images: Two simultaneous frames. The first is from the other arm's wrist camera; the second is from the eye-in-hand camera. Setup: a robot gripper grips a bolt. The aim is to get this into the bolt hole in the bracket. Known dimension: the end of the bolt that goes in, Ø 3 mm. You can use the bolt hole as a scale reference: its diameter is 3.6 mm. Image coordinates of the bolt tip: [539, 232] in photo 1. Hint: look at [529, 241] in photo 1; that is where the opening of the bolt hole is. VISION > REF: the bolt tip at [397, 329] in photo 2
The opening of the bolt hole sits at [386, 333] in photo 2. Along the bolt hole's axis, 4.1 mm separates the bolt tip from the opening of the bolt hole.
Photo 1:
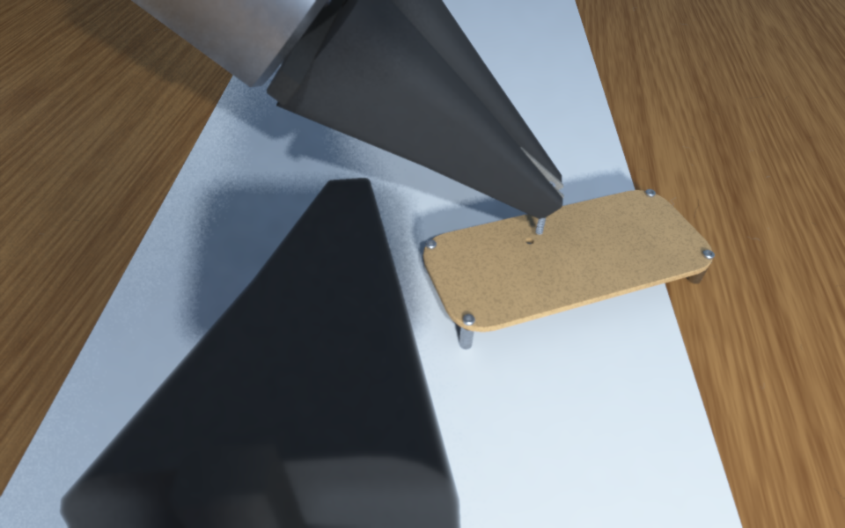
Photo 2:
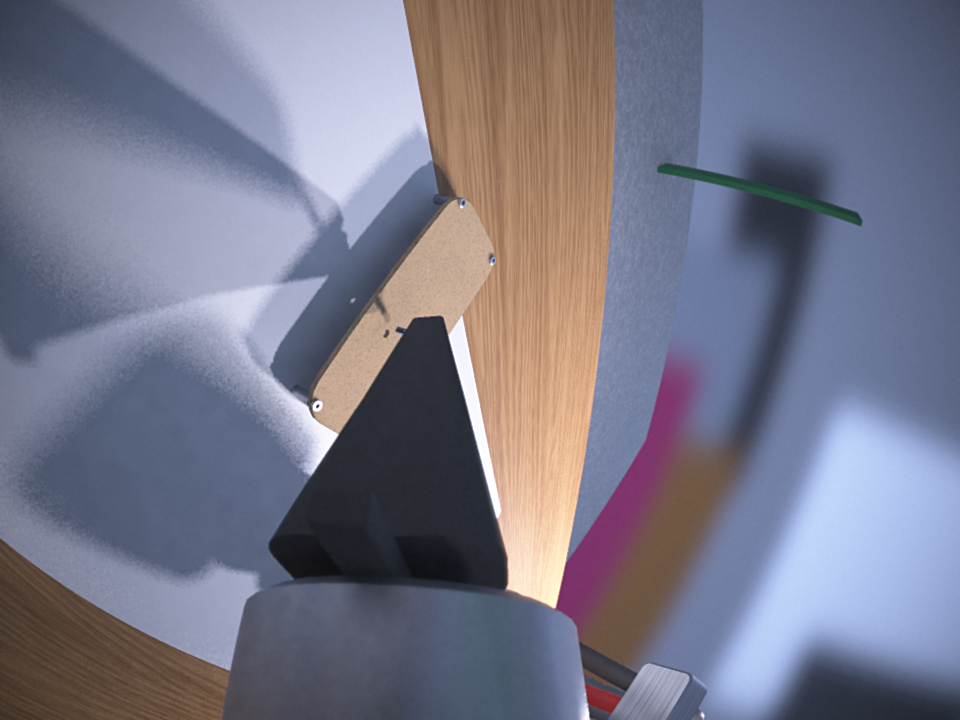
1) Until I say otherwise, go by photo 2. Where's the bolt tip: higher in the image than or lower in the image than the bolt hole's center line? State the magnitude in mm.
3.3 mm higher
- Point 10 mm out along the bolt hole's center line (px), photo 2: [402, 340]
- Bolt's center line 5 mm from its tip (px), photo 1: [541, 222]
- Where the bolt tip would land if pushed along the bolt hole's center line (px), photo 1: [537, 239]

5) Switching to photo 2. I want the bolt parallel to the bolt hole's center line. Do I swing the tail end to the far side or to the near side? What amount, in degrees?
Hard to tell from this view: somewhere between 25 degrees to the near side and 12 degrees to the far side. I'd look again from closer, or from another side.
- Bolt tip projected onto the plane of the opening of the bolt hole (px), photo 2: [391, 327]
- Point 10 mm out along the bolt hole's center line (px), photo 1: [533, 223]
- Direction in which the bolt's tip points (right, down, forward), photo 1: [-0.03, 0.74, 0.67]

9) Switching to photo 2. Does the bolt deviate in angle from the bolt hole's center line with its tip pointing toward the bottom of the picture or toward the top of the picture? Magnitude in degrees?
Can't tell exactly from this view: somewhere between 11 degrees up and 22 degrees down. I'd look again from closer, or from another side.

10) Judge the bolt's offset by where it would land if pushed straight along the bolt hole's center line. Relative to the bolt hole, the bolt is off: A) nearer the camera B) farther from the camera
B

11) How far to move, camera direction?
1.2 mm toward the camera.

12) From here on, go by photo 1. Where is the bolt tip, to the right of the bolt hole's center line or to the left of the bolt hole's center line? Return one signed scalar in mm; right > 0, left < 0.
3.0

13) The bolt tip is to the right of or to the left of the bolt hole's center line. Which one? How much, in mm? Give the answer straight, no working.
3.0 mm right
